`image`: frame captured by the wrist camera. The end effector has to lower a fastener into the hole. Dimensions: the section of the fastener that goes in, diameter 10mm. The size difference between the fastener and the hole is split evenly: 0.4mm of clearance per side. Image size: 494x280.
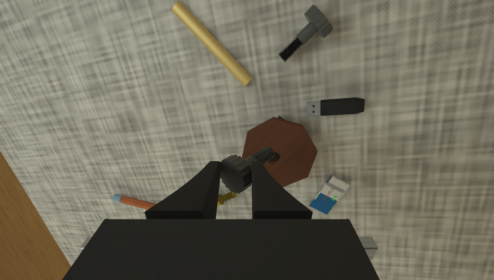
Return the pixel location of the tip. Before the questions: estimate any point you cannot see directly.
[269, 152]

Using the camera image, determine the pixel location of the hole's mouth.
[274, 158]

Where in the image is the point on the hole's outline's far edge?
[272, 162]

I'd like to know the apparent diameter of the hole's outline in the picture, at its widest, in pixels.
12 px

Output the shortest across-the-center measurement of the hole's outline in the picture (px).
10 px

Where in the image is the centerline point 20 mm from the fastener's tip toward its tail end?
[252, 163]

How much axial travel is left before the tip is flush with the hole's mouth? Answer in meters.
0.0348 m

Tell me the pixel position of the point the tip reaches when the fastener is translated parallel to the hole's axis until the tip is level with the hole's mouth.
[274, 135]

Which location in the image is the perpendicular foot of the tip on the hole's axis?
[269, 177]

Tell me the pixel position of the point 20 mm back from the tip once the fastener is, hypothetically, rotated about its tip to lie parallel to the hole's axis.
[265, 164]

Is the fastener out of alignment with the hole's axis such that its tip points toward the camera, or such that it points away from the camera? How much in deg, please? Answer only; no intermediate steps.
toward, 10 deg

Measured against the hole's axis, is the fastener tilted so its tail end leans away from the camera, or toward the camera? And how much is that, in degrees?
away, 10 deg

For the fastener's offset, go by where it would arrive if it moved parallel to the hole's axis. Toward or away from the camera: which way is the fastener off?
Toward the camera

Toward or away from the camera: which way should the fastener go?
Away from the camera

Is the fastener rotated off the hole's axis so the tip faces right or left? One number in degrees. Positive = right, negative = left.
28

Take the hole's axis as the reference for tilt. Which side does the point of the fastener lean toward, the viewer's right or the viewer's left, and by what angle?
The viewer's right, 28°

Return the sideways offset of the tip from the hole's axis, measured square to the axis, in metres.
0.0224 m
